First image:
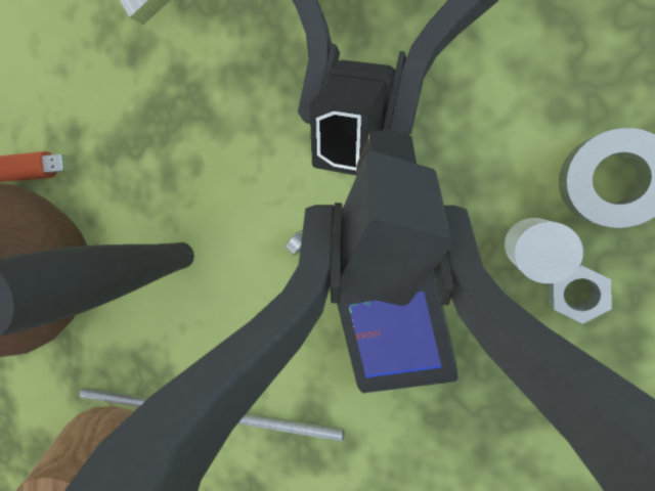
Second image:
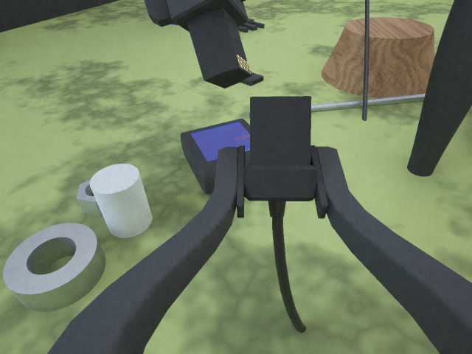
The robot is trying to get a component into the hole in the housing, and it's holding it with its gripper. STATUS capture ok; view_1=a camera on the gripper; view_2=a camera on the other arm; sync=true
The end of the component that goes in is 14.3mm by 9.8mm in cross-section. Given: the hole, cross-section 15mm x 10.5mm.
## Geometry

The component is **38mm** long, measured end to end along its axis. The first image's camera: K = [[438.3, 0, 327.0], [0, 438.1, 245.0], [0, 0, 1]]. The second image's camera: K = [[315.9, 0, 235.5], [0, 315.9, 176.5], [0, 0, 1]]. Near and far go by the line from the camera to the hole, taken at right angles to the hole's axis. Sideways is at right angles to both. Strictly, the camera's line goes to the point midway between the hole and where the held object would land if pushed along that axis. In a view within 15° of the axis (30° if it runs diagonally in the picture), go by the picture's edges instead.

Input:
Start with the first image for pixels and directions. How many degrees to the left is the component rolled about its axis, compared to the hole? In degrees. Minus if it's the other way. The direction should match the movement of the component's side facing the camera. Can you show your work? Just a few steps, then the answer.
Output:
Across its tip, its midline runs from (362, 148) to (399, 159)
Matched to the hole, that would run from (361, 153) to (401, 154)
So it's rolled about 18° to the right
Final answer: -18

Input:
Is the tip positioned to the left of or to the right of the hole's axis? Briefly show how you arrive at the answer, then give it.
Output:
Tip at (381, 154), hole at (338, 140)
Gap along the axis ≈ 6.5 mm
Pushed straight in, it lands at (387, 141)
Its miss has a component of 43.4 px to the right
Scale that way ≈ 3.78 px/mm
Offset = 43.4 / 3.78 = 11.5 mm
Final answer: right

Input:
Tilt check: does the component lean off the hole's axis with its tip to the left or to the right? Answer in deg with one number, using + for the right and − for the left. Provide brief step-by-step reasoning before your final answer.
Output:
Tip at (381, 154)
30 mm back along its center line: (388, 237)
If it were straight, that would be at (345, 229)
The difference has a component of 40.7 px to the right
At about 4.94 px/mm, that's 40.7 / 4.94 = 8.2 mm
Its tail end leans asin(8.2 / 30) = 16° that way, so its tip points to the left
Final answer: -16

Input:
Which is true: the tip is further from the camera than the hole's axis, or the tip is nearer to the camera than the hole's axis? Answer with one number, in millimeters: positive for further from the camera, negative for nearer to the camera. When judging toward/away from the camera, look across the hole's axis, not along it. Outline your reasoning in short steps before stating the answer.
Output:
The first image: tip at (381, 154), hole at (338, 140)
The second image: tip at (230, 79), hole at (277, 103)
Let g be the gap along the axis, d the offset away from the first image's camera, and s the offset to the right in the first image
s ≈ 11.5 mm
In the first image it looks -3.2 mm out along the axis: 0.56 g + 0.82 d - 0.07 s = -3.2
In the second image it looks 6.9 mm out along the axis: 0.99 g - 0.16 d - 0.05 s = 6.9
Solving: g = 6.4 mm, d = -7.3 mm
Final answer: -7.3
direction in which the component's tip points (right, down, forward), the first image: [0.04, -0.71, 0.71]
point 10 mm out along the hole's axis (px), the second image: (277, 67)
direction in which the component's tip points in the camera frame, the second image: [0.29, 0.96, 0.01]
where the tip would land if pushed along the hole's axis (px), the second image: (230, 102)
